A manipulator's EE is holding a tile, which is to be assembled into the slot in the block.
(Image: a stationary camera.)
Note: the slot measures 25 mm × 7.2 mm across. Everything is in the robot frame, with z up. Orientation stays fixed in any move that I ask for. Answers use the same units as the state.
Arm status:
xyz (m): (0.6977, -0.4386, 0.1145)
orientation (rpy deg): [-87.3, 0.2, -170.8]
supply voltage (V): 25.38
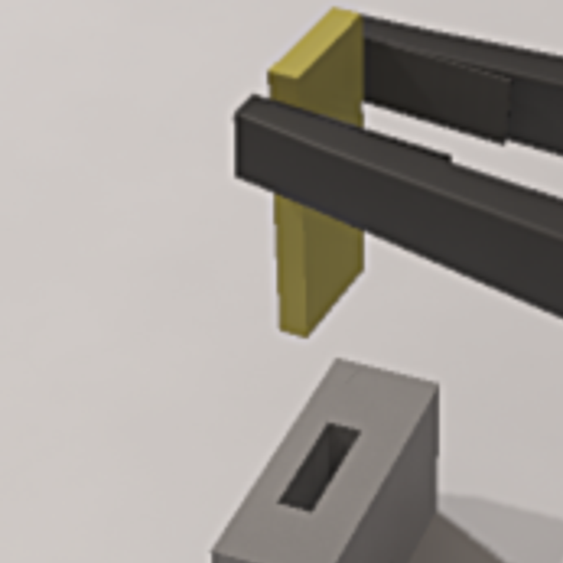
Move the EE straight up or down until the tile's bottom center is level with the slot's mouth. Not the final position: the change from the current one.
(0.0000, 0.0000, -0.0398)
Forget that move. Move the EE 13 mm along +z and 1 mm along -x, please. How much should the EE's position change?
(-0.0010, 0.0000, 0.0130)
